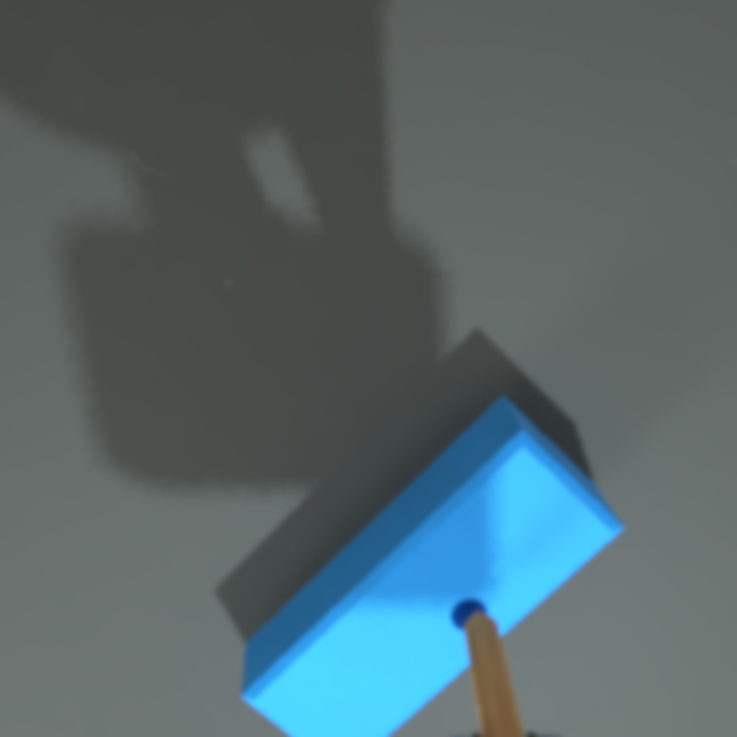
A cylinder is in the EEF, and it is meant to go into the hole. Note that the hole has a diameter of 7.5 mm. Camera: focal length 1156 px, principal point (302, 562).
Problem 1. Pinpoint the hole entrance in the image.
(469, 615)

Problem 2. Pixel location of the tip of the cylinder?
(479, 619)

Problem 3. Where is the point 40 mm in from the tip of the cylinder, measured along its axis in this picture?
(501, 733)

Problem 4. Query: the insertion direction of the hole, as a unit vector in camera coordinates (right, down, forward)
[-0.01, -0.42, 0.91]

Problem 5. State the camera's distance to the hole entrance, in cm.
23.4 cm

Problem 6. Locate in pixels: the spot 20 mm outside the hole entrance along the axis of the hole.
(484, 665)

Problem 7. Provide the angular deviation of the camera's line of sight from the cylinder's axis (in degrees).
28°

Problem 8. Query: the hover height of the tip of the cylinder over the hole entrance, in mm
6.4 mm

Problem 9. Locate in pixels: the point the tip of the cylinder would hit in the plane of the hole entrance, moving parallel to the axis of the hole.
(474, 604)

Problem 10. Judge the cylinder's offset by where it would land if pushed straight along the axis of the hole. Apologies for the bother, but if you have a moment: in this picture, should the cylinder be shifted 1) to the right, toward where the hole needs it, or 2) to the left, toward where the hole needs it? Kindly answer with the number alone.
2

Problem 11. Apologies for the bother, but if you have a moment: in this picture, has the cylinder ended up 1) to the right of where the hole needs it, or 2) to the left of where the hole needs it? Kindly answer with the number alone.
1

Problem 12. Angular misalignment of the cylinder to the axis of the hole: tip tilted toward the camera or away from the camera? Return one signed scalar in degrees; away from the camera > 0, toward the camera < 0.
1

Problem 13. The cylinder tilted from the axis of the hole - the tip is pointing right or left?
right

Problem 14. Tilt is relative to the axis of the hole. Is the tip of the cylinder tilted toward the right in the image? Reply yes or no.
yes
